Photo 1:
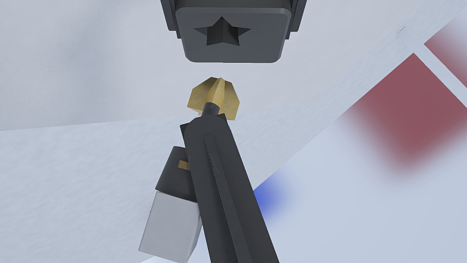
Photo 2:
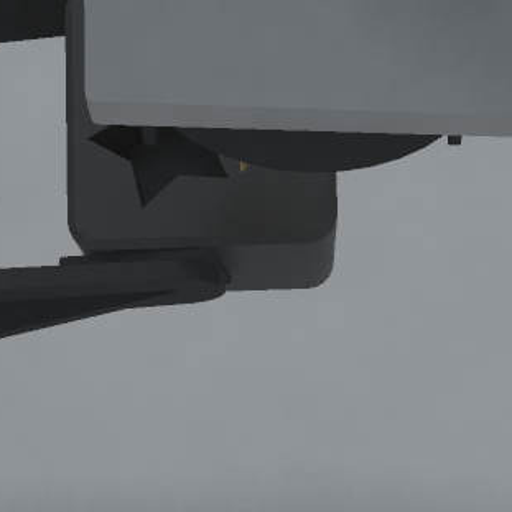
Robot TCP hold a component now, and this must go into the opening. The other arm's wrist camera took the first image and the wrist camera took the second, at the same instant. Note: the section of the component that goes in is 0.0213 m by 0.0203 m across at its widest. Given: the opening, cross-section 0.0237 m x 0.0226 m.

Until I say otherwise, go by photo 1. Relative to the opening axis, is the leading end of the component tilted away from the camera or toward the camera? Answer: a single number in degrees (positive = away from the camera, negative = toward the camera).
-8

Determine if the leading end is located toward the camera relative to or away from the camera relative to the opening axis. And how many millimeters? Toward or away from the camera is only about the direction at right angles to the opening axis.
away, 16 mm

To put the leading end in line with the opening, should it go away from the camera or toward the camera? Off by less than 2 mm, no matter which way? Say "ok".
toward

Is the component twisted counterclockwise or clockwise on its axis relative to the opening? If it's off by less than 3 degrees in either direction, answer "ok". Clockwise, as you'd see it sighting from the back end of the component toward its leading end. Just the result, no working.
ok

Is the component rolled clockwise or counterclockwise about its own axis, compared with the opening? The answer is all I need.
clockwise

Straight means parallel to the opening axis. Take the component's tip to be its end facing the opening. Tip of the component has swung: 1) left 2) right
2
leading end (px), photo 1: [221, 80]
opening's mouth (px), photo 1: [222, 33]
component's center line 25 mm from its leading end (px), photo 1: [205, 134]
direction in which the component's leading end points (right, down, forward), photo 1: [0.27, -0.95, 0.16]
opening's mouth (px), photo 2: [164, 136]
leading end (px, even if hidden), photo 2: [260, 103]
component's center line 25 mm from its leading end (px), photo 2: [280, 81]
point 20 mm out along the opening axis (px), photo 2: [149, 87]
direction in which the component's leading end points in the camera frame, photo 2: [-0.14, -0.14, 0.98]
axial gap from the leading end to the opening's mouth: 14 mm
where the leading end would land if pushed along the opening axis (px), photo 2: [263, 136]
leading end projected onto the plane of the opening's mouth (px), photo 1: [221, 52]
